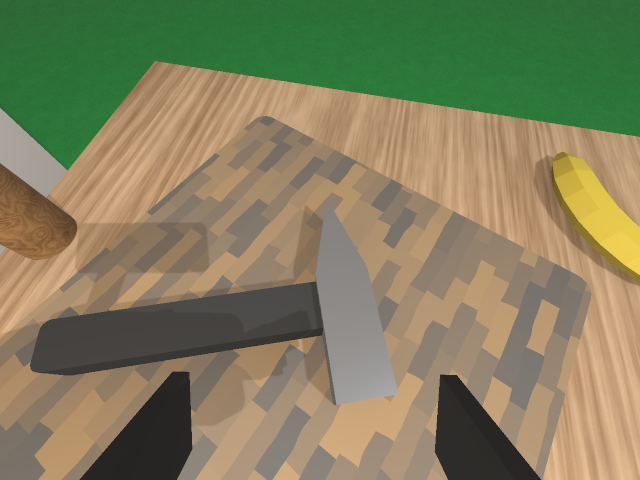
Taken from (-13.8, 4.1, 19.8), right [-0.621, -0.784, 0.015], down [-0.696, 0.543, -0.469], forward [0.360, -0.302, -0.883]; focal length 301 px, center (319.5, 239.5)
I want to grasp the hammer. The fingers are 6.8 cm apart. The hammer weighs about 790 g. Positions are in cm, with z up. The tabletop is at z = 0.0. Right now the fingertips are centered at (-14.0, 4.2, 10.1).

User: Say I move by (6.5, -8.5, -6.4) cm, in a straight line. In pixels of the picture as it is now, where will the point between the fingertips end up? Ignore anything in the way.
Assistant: (357, 218)

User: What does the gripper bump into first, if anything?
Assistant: Nothing
